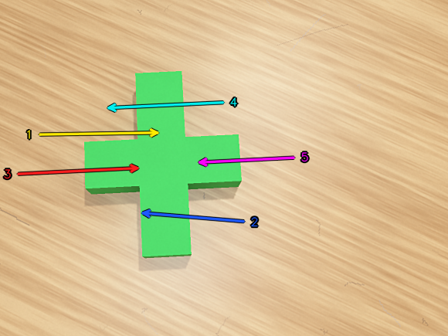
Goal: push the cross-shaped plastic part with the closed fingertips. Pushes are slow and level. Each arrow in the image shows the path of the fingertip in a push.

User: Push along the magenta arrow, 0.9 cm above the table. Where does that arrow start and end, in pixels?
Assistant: From (293, 157) to (199, 162)

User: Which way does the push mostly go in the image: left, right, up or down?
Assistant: left

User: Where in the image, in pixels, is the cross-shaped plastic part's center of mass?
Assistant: (163, 165)

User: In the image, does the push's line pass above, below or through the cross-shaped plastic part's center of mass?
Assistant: Through it

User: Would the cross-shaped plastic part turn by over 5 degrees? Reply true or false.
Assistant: false
